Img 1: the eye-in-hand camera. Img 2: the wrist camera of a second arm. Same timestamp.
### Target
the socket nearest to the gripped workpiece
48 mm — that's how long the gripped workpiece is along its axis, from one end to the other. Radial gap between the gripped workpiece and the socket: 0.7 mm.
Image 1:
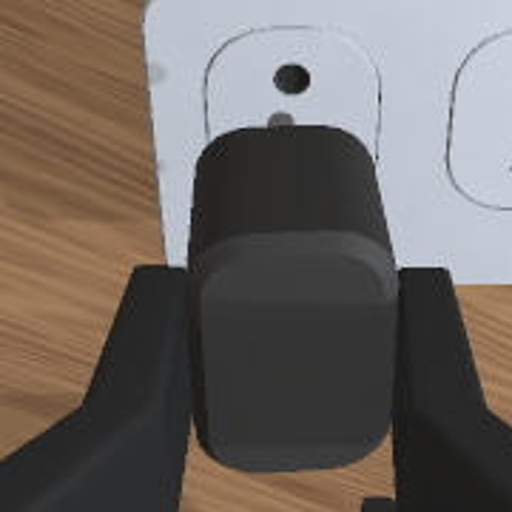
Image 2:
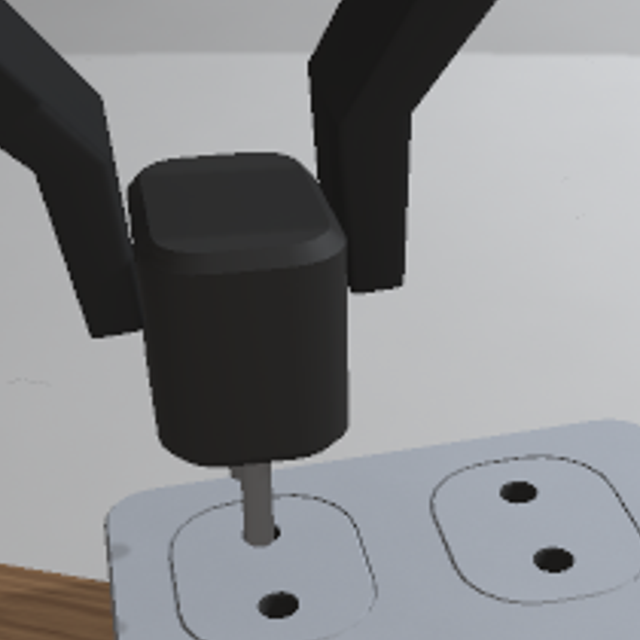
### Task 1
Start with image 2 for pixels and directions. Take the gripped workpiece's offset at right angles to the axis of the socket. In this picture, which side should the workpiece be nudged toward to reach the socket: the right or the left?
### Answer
It should be nudged toward the right.

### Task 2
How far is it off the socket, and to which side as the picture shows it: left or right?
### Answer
2 mm to the left

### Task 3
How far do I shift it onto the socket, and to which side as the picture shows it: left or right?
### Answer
2 mm to the right

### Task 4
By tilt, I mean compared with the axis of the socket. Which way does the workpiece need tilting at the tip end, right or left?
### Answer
Right

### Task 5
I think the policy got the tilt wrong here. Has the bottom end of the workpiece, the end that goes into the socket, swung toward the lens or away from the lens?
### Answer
toward

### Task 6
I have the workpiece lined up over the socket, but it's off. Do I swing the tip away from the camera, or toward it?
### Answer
Away from the camera.

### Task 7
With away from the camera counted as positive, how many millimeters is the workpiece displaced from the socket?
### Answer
-1 mm
